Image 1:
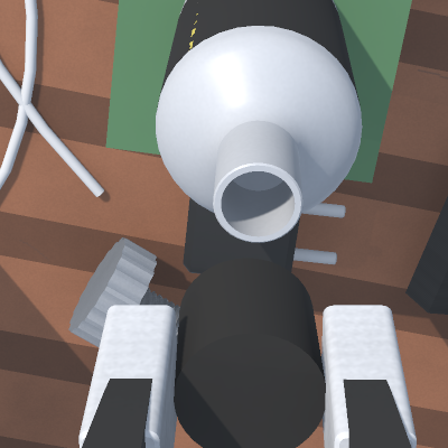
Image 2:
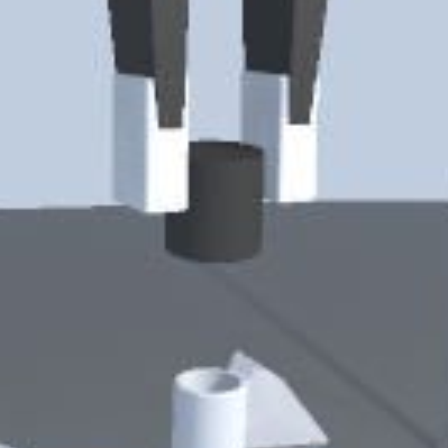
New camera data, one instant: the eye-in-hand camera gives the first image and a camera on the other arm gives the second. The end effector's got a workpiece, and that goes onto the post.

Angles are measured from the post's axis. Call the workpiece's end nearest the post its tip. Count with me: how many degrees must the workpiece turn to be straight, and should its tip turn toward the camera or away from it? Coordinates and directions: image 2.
3 degrees, toward the camera.
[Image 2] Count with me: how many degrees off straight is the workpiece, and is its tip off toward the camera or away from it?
3 degrees, away from the camera.
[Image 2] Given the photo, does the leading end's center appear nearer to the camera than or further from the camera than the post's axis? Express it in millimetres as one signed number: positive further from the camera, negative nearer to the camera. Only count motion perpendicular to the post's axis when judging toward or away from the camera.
5
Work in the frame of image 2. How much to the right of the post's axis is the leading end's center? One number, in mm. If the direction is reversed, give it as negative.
-1
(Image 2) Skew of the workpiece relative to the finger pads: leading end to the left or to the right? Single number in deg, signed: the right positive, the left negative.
2
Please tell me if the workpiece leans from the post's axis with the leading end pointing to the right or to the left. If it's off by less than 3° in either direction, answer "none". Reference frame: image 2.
none
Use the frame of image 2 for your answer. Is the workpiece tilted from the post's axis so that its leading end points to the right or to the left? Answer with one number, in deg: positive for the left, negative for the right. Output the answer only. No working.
-1
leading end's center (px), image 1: x=246, y=316
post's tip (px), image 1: x=257, y=204
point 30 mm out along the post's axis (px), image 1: x=257, y=304
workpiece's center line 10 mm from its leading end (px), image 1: x=248, y=355
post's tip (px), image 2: x=211, y=380
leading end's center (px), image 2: x=213, y=248
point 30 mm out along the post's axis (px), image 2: x=217, y=236
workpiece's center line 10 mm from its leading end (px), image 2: x=214, y=199
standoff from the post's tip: 27 mm
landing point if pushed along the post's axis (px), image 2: x=207, y=372
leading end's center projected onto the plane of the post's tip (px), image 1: x=248, y=227
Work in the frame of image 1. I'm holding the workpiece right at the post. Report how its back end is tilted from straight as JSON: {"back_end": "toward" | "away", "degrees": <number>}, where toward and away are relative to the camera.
{"back_end": "toward", "degrees": 3}
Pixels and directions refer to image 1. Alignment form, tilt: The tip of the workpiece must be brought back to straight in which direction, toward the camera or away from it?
The tip must be brought back 3° toward the camera.
